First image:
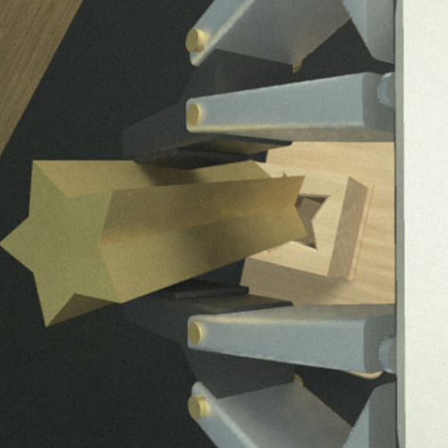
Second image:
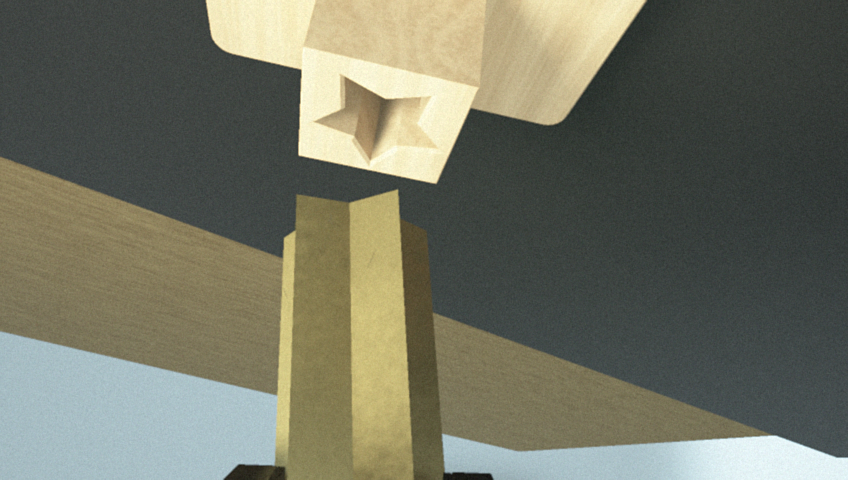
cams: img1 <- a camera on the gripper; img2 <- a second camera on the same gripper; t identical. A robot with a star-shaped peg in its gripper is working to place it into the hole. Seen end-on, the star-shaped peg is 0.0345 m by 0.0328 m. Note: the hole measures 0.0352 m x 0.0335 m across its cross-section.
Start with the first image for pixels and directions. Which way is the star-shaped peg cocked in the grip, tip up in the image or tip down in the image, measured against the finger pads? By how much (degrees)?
6° up
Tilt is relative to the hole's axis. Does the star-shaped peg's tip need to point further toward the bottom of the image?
Yes
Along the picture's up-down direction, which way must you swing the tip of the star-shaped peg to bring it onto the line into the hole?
Downward
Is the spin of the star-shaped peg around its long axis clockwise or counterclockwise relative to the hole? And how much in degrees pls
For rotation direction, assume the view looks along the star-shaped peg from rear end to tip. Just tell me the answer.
11° counterclockwise
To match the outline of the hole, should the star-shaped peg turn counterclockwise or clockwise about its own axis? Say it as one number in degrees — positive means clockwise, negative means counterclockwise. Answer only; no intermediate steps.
+11
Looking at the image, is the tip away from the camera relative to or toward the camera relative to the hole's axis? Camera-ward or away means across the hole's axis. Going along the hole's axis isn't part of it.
Toward
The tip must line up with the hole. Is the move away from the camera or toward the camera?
Away
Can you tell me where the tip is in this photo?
x=268, y=206
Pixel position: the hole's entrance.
x=286, y=216
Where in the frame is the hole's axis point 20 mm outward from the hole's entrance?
x=269, y=212
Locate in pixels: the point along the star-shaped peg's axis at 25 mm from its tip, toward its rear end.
x=238, y=211
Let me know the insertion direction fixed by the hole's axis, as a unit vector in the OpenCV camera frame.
[0.49, 0.06, 0.87]
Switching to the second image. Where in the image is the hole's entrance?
x=379, y=126
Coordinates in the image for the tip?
x=353, y=223
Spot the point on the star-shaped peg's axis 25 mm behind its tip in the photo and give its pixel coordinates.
x=355, y=326
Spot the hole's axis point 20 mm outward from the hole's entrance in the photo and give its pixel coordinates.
x=368, y=189
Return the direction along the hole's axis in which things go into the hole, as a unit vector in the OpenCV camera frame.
[0.10, -0.88, 0.46]
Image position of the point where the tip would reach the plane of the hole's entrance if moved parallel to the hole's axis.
x=373, y=114
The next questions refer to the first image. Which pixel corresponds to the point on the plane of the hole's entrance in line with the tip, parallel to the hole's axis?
x=296, y=213
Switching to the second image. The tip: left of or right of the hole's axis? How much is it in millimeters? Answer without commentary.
2.0 mm left
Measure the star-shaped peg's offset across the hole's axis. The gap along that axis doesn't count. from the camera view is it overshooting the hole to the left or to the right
to the left
